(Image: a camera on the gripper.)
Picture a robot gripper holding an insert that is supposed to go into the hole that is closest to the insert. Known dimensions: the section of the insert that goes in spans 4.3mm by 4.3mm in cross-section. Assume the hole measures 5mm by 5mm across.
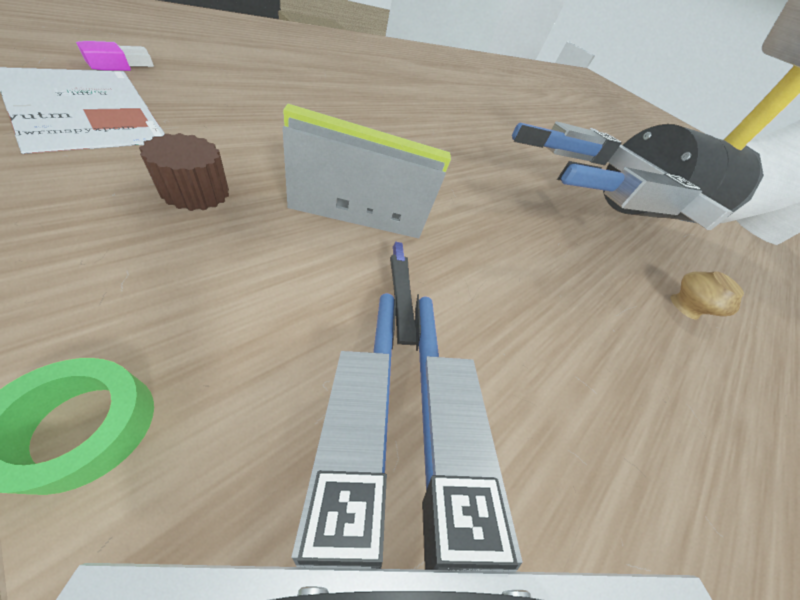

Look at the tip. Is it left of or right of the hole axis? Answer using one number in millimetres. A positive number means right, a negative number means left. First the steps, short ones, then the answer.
Tip at (397, 244), hole at (396, 217)
Gap along the axis ≈ 19.9 mm
Pushed straight in, it lands at (398, 221)
Its miss has a component of 3.2 px right
Scale that way ≈ 1.69 px/mm
Offset = 3.2 / 1.69 = 1.9 mm
Answer: 1.9
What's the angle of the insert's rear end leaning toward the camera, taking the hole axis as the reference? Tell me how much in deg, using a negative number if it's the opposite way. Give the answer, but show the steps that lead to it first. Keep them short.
Tip at (397, 244)
50 mm back along its center line: (406, 326)
If it were straight, that would be at (392, 320)
The difference has a component of 6.1 px away from the camera
At about 1.16 px/mm, that's 6.1 / 1.16 = 5.3 mm
Its rear end leans asin(5.3 / 50) = 6° that way, so its tip points toward the camera
Answer: -6
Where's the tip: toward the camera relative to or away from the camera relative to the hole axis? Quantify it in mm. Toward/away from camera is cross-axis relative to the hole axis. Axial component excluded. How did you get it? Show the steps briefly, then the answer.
Tip at (397, 244), hole at (396, 217)
Gap along the axis ≈ 19.9 mm
Pushed straight in, it lands at (398, 221)
Its miss has a component of 4.3 px away from the camera
Scale that way ≈ 1.38 px/mm
Offset = 4.3 / 1.38 = 3.1 mm
Answer: away, 3.1 mm
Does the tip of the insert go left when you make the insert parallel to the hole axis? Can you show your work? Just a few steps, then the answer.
Tip at (397, 244)
50 mm back along its center line: (406, 326)
If it were straight, that would be at (392, 320)
The difference has a component of 14.1 px right
At about 2.19 px/mm, that's 14.1 / 2.19 = 6.4 mm
Its rear end leans asin(6.4 / 50) = 7° that way, so its tip points left
Answer: no
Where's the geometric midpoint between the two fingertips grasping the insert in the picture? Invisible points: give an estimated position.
(405, 301)
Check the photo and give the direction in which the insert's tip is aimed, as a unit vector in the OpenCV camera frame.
[-0.10, -0.85, 0.51]
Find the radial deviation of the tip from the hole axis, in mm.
3.6 mm
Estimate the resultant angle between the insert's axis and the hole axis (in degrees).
10°
